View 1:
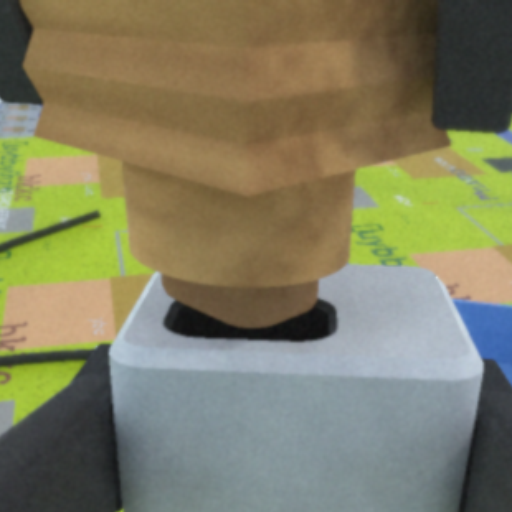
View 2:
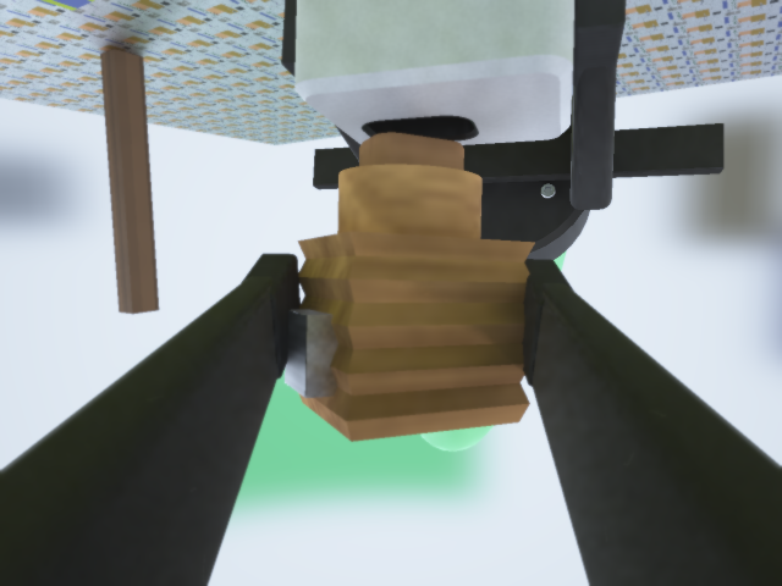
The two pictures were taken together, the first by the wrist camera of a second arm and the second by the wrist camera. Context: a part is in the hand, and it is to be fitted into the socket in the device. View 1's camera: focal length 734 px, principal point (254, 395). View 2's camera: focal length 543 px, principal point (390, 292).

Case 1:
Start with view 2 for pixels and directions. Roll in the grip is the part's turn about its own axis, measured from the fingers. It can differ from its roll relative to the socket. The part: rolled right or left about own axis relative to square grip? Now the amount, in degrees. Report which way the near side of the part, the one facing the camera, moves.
right, 27°
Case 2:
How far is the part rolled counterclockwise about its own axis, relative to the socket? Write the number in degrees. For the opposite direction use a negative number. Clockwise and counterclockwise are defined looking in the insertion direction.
-43
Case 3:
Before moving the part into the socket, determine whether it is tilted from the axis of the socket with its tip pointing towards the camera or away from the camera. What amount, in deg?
towards, 2°
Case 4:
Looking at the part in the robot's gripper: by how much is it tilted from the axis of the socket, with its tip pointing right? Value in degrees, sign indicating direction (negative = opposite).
0
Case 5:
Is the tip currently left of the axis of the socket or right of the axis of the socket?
left
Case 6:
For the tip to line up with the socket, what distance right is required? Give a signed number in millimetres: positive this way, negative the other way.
2
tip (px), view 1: (238, 296)
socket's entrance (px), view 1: (251, 315)
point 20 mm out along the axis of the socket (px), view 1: (253, 161)
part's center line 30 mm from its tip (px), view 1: (235, 47)
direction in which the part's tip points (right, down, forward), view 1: [0.00, 0.87, 0.50]
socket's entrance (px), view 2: (420, 131)
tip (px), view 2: (411, 144)
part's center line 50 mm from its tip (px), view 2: (405, 386)
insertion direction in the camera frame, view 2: [0.02, -1.00, 0.01]
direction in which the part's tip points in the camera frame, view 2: [0.02, -1.00, -0.03]
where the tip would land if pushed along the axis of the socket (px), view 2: (412, 131)
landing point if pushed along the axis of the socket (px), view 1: (238, 314)
